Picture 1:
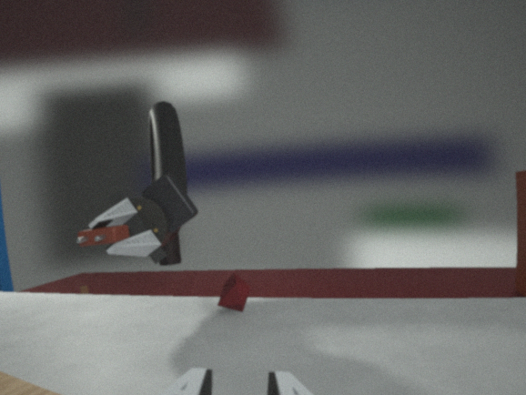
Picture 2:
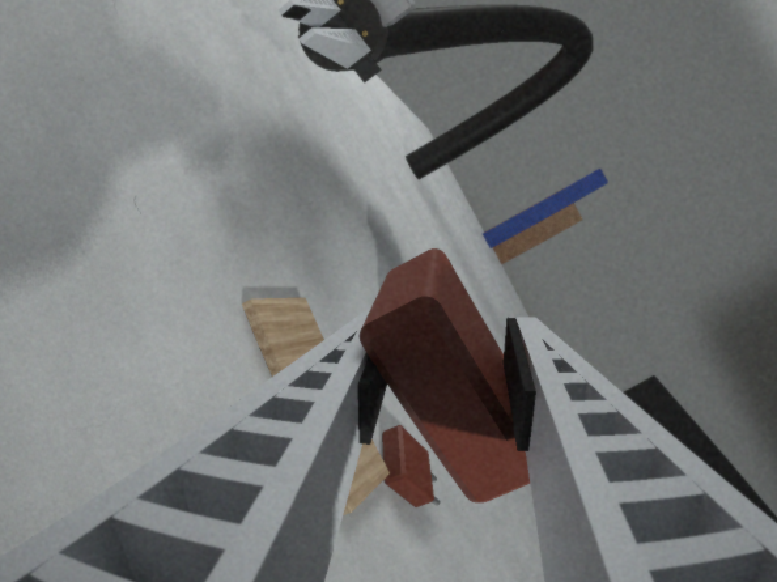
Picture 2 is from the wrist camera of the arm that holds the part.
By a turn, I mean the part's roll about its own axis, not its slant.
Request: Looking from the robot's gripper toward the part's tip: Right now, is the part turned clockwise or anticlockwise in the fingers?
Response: Anticlockwise
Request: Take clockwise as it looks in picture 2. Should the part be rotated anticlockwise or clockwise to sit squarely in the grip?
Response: Clockwise
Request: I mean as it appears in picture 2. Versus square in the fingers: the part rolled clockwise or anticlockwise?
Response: Anticlockwise
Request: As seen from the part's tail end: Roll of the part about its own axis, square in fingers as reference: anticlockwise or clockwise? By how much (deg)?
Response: 31° anticlockwise
